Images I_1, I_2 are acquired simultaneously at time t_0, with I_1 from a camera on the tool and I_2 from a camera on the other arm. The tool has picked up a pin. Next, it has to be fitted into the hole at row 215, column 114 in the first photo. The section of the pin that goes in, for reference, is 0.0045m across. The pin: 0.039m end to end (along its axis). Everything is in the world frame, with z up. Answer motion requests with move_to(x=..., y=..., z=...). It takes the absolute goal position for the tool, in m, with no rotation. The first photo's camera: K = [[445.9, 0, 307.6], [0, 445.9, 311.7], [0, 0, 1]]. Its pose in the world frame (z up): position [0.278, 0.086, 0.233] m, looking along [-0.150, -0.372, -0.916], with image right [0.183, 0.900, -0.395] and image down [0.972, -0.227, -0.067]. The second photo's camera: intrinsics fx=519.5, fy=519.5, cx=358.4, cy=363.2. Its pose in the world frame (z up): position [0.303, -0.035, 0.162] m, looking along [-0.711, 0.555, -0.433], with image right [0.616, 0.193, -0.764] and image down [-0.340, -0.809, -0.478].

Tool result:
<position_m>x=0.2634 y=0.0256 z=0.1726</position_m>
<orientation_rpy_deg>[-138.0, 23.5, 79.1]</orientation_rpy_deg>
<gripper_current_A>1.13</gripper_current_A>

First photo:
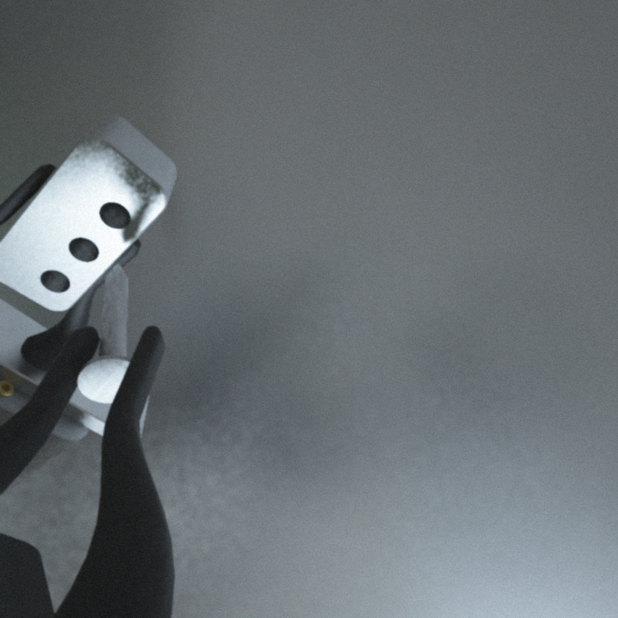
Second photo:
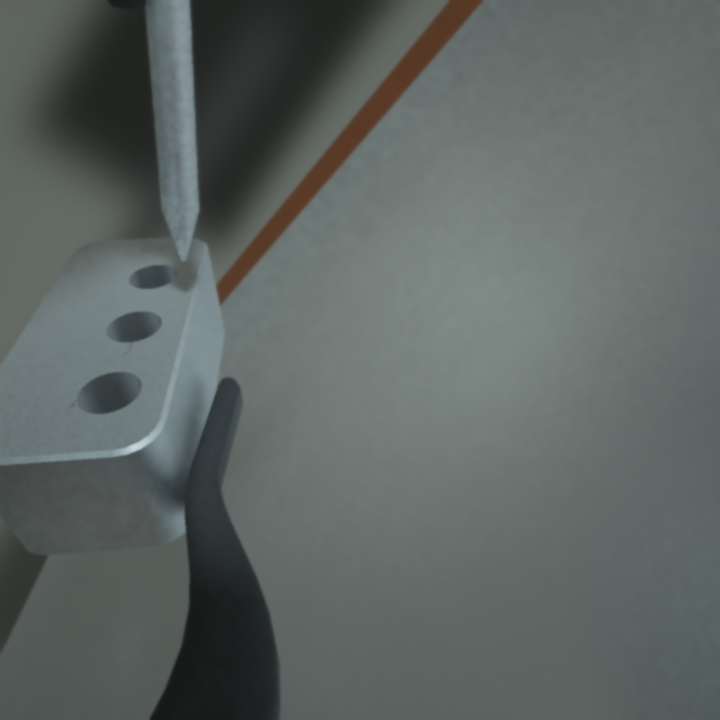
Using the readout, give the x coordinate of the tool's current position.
0.2634 m
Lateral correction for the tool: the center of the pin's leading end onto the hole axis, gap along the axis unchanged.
move_to(x=0.2571, y=0.0297, z=0.1782)
